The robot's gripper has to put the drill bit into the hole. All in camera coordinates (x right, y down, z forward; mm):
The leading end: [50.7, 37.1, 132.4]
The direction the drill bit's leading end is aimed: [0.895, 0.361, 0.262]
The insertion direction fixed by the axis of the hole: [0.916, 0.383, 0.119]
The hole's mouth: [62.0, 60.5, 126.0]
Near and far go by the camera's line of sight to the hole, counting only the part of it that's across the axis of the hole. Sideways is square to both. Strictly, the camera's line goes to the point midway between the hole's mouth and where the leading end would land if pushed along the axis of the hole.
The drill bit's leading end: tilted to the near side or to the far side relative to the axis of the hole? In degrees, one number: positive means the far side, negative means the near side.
8
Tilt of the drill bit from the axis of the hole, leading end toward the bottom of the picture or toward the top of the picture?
Up
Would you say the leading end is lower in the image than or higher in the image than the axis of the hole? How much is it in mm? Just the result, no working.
Higher, 18.6 mm
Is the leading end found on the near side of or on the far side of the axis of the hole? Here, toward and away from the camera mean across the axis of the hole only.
Far side
